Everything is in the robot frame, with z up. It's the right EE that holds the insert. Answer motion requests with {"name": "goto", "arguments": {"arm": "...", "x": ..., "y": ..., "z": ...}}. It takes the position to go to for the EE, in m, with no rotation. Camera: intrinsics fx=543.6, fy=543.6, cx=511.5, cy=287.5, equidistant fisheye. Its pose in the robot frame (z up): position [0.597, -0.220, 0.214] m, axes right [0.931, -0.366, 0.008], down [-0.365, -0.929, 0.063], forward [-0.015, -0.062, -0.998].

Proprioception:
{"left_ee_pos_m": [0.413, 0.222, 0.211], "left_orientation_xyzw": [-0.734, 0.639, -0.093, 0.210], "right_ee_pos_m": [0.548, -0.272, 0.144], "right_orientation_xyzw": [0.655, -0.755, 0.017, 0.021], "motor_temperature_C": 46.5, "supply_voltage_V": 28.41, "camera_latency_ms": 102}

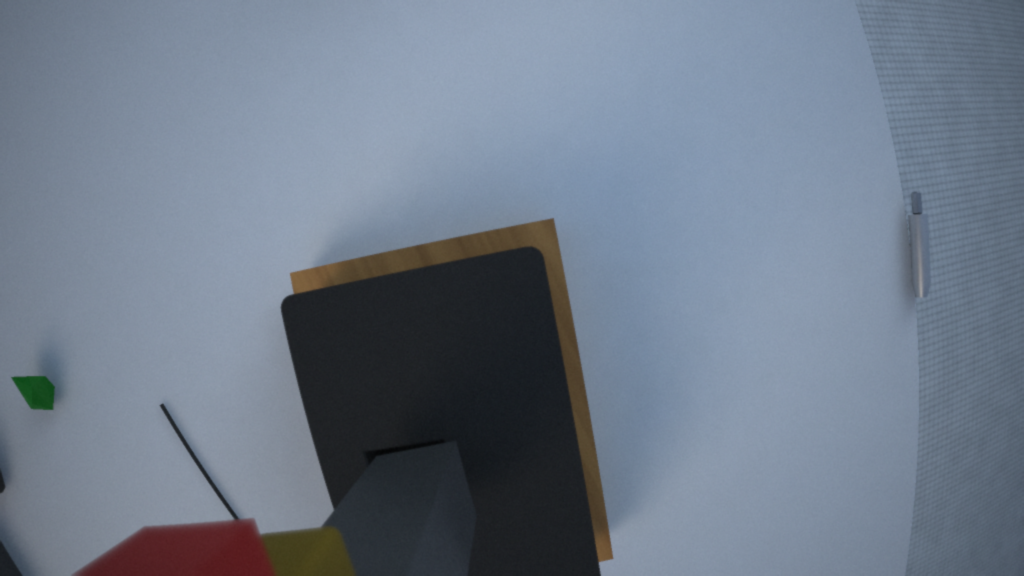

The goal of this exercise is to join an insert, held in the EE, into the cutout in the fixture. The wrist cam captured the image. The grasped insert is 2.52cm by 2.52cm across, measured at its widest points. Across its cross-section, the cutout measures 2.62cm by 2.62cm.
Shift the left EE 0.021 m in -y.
{"name": "goto", "arguments": {"arm": "left", "x": 0.413, "y": 0.201, "z": 0.211}}

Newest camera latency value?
102 ms
